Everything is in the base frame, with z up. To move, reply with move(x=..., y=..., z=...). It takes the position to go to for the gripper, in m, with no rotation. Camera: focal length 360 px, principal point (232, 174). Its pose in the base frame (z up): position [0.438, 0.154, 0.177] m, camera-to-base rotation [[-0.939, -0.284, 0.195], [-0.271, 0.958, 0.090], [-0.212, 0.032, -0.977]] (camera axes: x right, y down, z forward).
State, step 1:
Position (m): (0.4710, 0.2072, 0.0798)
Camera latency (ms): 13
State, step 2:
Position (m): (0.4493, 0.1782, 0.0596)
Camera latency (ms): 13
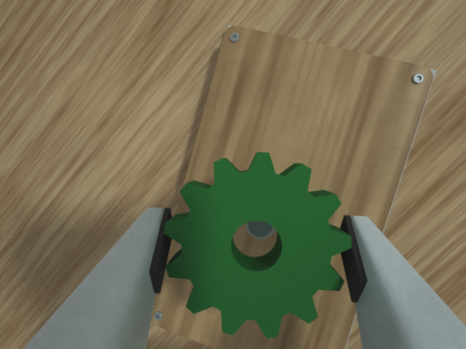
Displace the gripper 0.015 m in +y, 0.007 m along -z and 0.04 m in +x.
move(x=0.4893, y=0.1932, z=0.0526)
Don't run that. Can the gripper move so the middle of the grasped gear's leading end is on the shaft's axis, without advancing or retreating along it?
move(x=0.4496, y=0.1763, z=0.0596)
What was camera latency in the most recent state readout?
13 ms
